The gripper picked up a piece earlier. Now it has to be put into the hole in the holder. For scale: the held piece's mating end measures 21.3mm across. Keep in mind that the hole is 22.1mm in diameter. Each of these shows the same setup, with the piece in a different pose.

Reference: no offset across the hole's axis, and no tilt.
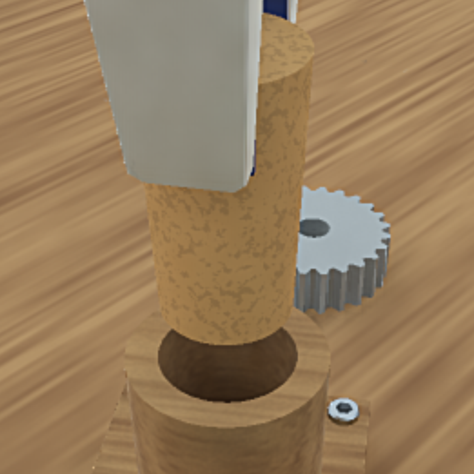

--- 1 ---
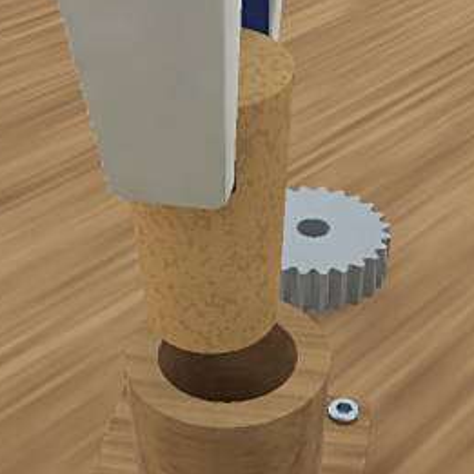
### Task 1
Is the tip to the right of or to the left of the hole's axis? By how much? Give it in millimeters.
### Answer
left, 2.1 mm
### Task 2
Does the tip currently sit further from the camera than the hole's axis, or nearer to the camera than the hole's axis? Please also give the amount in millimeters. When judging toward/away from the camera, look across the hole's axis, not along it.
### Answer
further, 1.5 mm
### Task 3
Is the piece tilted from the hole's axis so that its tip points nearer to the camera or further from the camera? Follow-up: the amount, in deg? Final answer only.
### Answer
further, 2 deg
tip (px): (213, 308)
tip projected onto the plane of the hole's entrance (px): (214, 348)

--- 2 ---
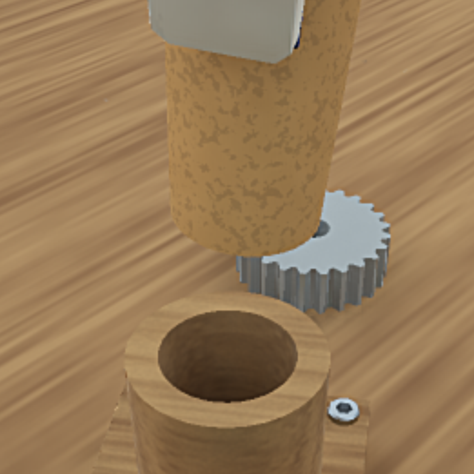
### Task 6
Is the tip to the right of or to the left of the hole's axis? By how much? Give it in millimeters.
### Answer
right, 2.9 mm
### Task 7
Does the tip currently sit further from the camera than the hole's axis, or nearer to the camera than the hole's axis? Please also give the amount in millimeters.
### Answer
nearer, 4.1 mm
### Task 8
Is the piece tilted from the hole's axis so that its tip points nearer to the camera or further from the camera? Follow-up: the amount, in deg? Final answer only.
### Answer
further, 2 deg
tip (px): (245, 210)
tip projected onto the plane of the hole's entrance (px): (246, 371)

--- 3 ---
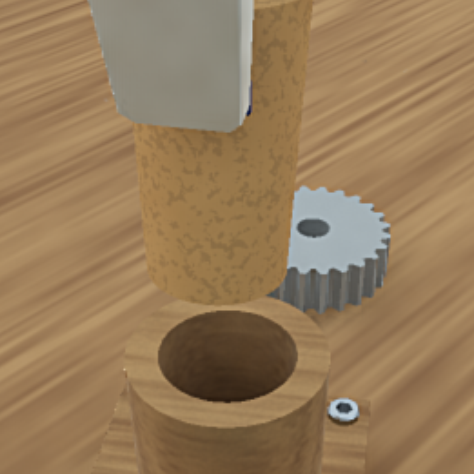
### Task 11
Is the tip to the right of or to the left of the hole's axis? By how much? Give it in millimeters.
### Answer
left, 1.2 mm
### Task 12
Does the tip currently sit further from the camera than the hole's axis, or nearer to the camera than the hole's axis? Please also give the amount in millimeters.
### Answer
nearer, 1.4 mm
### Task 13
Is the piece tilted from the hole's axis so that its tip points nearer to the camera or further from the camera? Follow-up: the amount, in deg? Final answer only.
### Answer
nearer, 3 deg
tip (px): (217, 265)
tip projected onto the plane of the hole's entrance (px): (220, 360)

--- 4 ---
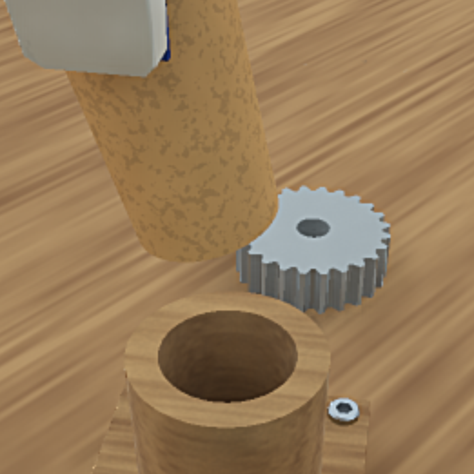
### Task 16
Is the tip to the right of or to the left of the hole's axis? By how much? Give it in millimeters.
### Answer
left, 2.3 mm
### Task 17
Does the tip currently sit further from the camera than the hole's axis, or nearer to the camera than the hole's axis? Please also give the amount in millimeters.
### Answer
nearer, 0.9 mm
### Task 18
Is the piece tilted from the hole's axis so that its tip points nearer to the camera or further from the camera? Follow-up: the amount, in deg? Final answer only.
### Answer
further, 1 deg
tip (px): (207, 216)
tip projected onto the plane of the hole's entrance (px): (213, 358)

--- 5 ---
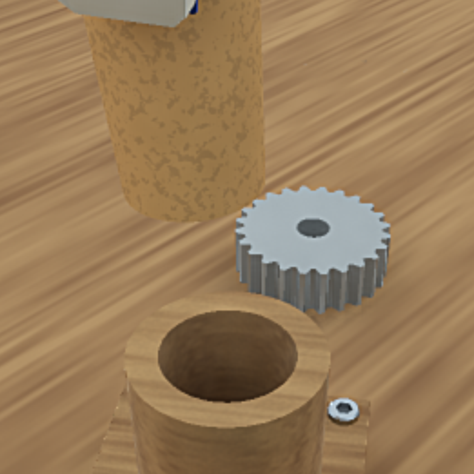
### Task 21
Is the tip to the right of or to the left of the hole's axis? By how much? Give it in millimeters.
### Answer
left, 4.1 mm
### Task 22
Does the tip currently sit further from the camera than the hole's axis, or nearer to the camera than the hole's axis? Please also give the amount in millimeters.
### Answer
further, 5.0 mm
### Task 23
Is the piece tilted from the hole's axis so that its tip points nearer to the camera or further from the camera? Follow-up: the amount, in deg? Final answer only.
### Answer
nearer, 1 deg
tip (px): (194, 183)
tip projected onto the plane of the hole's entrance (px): (201, 334)

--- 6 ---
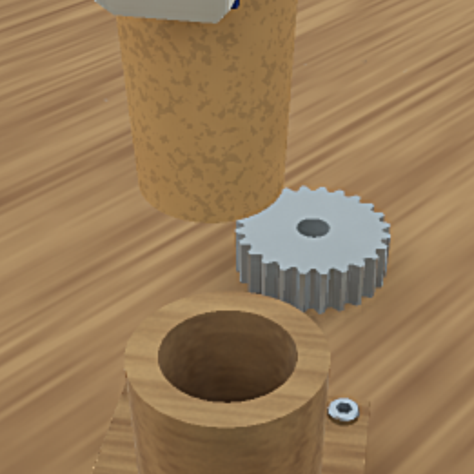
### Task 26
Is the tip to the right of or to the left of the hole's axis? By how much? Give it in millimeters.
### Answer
left, 1.7 mm
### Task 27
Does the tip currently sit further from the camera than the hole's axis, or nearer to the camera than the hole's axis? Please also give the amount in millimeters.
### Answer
further, 3.0 mm
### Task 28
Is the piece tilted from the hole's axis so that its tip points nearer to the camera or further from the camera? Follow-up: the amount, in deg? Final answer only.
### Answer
further, 2 deg
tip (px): (211, 180)
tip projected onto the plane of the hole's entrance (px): (217, 341)
